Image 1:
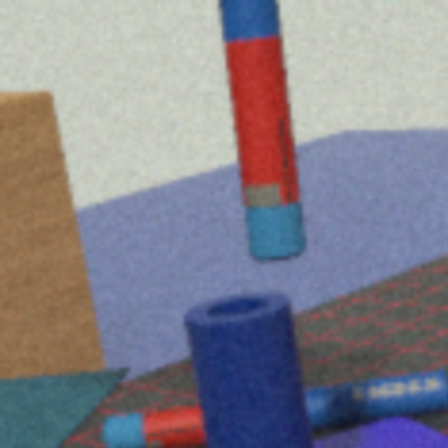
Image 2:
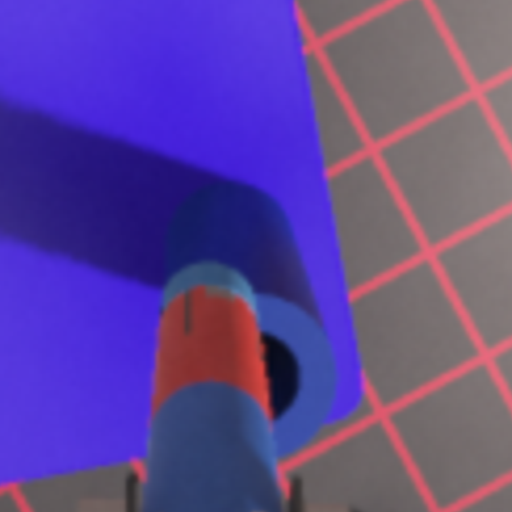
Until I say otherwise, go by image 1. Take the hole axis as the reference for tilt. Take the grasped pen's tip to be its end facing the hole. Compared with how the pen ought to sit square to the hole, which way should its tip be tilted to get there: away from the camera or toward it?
Away from the camera

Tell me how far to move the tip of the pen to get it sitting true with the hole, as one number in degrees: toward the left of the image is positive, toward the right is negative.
-2.2°

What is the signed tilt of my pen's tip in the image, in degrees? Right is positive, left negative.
-2.2°

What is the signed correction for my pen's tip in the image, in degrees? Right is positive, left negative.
2.2°

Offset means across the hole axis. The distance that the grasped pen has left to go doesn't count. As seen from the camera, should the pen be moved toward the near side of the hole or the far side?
near

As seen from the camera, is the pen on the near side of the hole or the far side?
far

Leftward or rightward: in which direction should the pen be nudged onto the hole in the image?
Leftward
